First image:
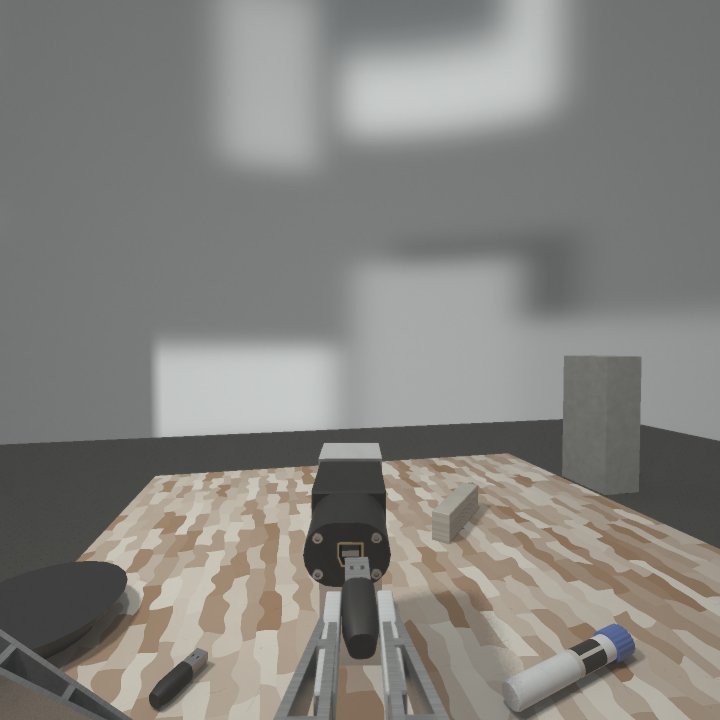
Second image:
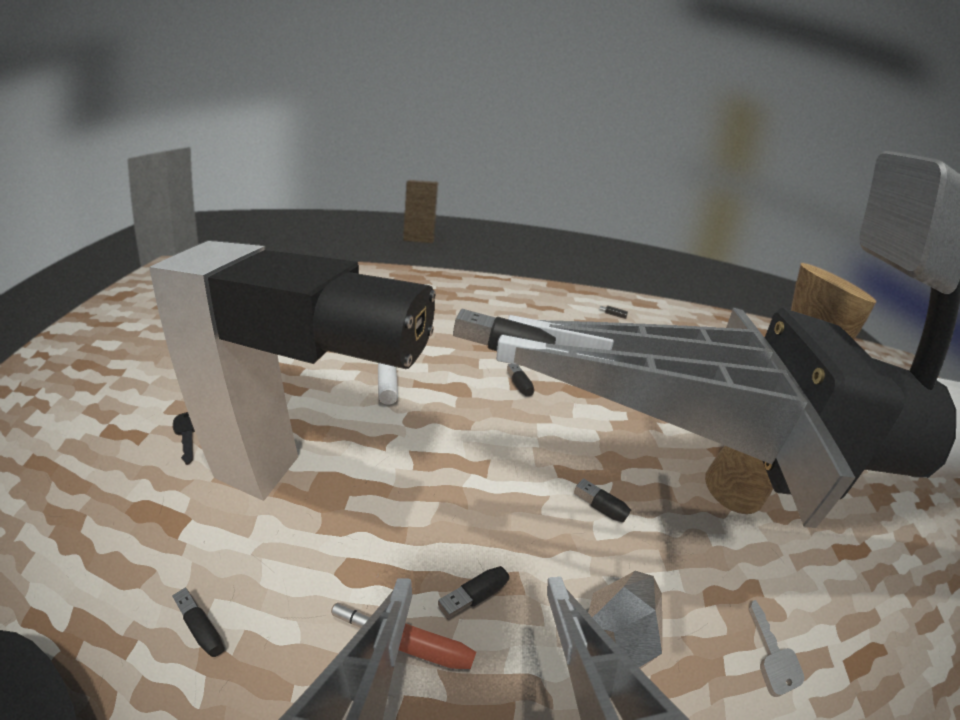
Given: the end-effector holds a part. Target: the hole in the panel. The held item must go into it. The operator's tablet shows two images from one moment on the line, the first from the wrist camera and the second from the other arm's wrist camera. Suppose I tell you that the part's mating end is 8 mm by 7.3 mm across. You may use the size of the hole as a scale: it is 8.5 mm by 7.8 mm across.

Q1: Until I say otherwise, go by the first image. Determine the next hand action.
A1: Tilt the part's tail end 3° to the left and 6° nearer to the camera, pivoting on its tip. Move the part 2.2 mm to the left and 2.0 mm further from the camera. Then guide it straight in.
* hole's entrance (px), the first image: (350, 554)
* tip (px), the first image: (356, 566)
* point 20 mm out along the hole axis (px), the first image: (349, 587)
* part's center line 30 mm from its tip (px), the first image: (361, 638)
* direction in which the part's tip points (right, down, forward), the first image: [-0.05, -0.13, 0.99]
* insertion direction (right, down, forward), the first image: [-0.01, -0.03, 1.00]
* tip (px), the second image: (456, 322)
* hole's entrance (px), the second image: (420, 324)
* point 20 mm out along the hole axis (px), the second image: (478, 336)
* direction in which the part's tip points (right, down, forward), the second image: [-0.96, -0.27, 0.05]
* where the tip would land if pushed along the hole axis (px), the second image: (423, 316)
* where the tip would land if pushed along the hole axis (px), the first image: (356, 549)
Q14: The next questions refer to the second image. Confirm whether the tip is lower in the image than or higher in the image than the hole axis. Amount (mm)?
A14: higher, 2.8 mm
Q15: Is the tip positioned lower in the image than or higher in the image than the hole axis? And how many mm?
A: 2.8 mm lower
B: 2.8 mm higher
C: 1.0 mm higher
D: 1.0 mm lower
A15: B
